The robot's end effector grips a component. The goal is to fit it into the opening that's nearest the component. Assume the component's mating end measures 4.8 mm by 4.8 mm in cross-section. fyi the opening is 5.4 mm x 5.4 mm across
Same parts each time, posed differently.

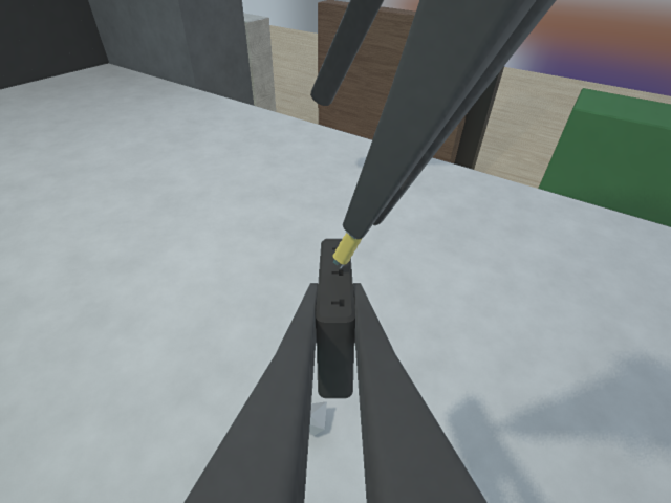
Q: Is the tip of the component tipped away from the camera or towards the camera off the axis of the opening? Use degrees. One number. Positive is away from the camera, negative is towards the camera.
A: 14
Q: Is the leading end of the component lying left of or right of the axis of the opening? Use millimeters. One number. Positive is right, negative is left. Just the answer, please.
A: 0.0
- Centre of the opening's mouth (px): [337, 272]
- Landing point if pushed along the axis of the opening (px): [337, 270]
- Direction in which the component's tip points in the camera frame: [-0.38, 0.69, 0.62]
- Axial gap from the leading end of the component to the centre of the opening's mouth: 3.5 mm

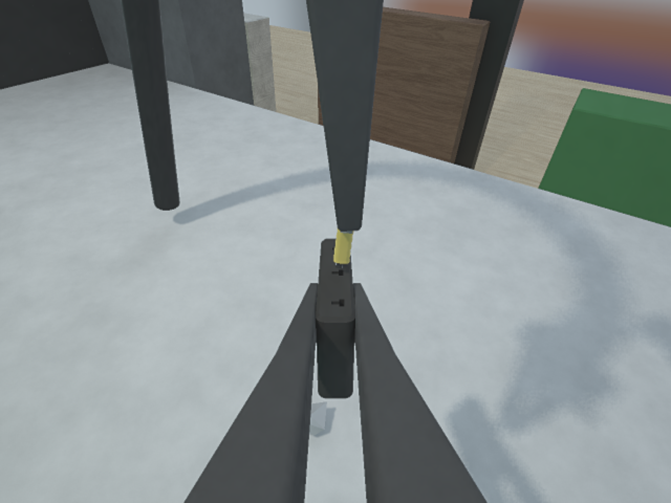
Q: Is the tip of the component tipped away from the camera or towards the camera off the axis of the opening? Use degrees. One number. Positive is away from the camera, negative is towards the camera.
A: 5
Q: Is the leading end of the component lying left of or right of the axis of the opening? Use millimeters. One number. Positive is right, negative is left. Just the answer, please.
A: 1.3
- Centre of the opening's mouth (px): [337, 272]
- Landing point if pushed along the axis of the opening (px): [340, 271]
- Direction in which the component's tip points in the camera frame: [-0.10, 0.83, 0.54]
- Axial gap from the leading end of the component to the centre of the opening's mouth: 2.4 mm

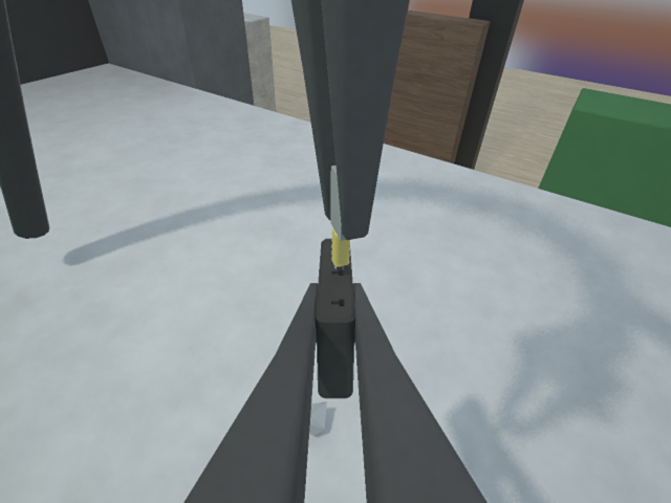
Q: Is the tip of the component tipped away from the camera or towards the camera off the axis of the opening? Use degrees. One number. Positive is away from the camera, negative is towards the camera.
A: 14
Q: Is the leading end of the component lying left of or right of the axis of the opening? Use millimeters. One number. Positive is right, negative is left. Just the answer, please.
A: 1.2
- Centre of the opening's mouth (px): [337, 272]
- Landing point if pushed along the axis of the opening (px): [340, 272]
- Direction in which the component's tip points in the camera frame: [-0.01, 0.74, 0.67]
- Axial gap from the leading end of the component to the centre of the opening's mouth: 2.5 mm
